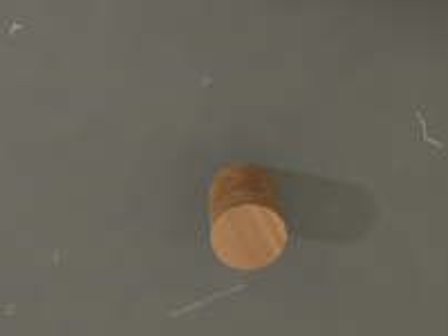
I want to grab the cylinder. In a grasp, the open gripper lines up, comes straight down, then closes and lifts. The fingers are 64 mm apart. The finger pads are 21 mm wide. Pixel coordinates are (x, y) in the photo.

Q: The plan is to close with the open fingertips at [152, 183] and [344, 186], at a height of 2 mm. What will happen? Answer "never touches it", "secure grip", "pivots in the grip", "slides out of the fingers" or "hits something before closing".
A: secure grip
